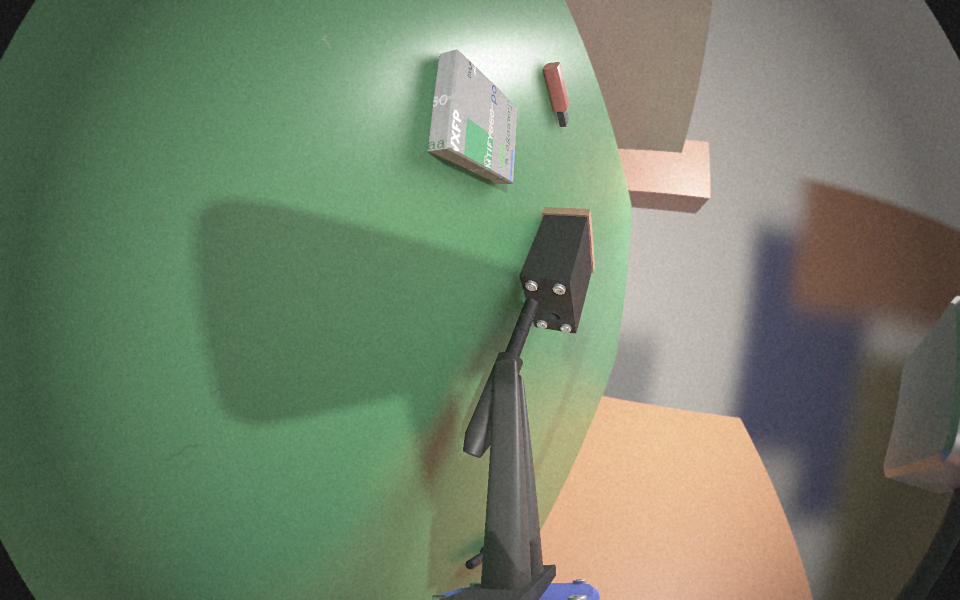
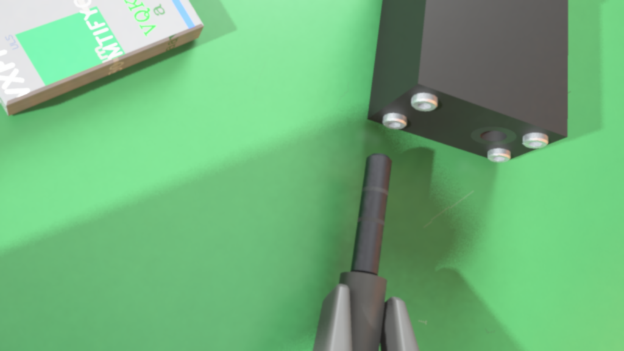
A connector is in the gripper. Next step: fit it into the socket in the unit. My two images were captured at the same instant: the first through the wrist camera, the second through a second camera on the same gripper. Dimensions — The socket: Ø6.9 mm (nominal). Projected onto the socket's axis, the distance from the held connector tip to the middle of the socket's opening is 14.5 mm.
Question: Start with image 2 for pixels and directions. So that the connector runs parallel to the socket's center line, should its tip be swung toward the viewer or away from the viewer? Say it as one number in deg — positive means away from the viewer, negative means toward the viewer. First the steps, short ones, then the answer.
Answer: If it were straight, the connector would be seen about 69° from end-on
It's seen about 68° from end-on
Its rear end leans 69 - 68 = 1° toward the viewer, so its tip points away from the viewer
So: -1
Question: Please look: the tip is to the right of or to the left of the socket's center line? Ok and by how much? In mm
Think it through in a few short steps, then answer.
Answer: Tip at [379, 156], socket at [493, 135]
Gap along the axis ≈ 14.5 mm
Pushed straight in, it lands at [385, 103]
Its miss has a component of 109.8 px to the left
Scale that way ≈ 3.92 px/mm
Offset = 109.8 / 3.92 = 28.0 mm
So: left, 28.0 mm
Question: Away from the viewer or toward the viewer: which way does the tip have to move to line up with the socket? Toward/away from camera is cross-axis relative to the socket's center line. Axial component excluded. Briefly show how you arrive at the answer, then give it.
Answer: Image 2: tip at [379, 156], socket at [493, 135]
Image 1: tip at [532, 301], socket at [553, 316]
Let g be the gap along the axis, d the offset away from image 2's camera, and s the offset to the right in image 2
s ≈ -28.0 mm
In image 2 it looks 5.8 mm out along the axis: 0.91 g + 0.41 d + 0.04 s = 5.8
In image 1 it looks -11.3 mm across the axis (right is positive): -0.65 d + 0.76 s = -11.3
Solving: g = 14.5 mm, d = -15.4 mm
So: away
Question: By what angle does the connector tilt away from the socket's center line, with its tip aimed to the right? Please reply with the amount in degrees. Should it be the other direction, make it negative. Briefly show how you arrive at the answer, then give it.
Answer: Tip at [379, 156]
30 mm back along its center line: [363, 277]
If it were straight, that would be at [365, 278]
The difference has a component of 1.7 px to the left
At about 4.38 px/mm, that's 1.7 / 4.38 = 0.4 mm
Its rear end leans asin(0.4 / 30) = 1° that way, so its tip points to the right
So: 1
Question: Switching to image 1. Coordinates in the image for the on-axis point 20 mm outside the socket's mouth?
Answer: [543, 348]
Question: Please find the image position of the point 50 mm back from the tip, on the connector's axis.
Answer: [493, 403]
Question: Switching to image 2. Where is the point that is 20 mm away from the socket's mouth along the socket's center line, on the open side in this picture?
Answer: [489, 207]
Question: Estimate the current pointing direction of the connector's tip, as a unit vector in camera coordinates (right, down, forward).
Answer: [0.16, -0.93, 0.33]
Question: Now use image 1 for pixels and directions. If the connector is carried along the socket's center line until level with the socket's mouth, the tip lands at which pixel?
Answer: [541, 277]
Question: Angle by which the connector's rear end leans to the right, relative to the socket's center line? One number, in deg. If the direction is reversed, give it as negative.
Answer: 0
